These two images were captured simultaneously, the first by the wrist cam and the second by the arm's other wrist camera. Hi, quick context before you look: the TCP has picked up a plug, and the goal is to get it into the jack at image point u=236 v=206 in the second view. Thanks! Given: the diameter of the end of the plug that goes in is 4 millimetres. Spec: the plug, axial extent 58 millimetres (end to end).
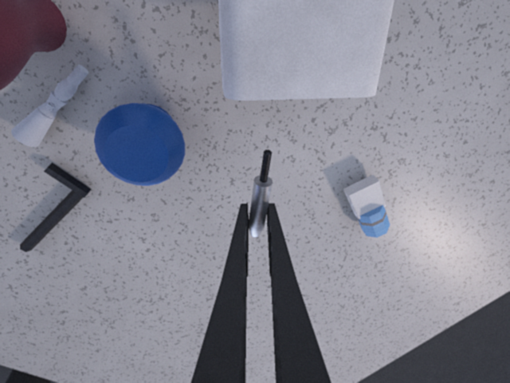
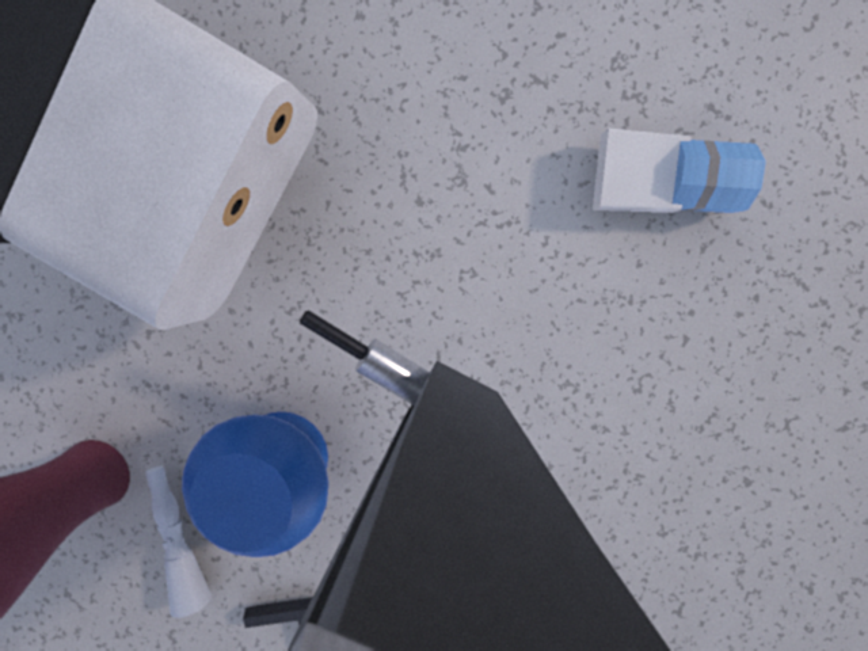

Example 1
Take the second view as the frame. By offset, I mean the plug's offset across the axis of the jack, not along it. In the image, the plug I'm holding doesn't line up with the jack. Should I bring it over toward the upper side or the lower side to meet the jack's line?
upper
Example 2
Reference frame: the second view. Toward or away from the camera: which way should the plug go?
Toward the camera
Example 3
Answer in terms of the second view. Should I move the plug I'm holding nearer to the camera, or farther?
I should move it nearer.
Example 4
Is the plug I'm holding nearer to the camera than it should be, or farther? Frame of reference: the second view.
It's farther than it should be.
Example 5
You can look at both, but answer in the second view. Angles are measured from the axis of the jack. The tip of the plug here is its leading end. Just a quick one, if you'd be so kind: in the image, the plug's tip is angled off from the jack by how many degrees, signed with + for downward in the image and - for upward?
-2°
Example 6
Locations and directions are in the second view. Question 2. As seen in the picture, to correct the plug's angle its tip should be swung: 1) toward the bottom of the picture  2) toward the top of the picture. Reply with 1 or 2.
1
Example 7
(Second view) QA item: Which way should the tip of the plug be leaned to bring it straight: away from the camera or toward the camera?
The tip should be leaned 12° away from the camera.
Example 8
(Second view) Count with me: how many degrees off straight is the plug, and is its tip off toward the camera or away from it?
12 degrees, toward the camera.
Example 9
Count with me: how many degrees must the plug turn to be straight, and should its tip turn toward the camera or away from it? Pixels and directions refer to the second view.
12 degrees, away from the camera.
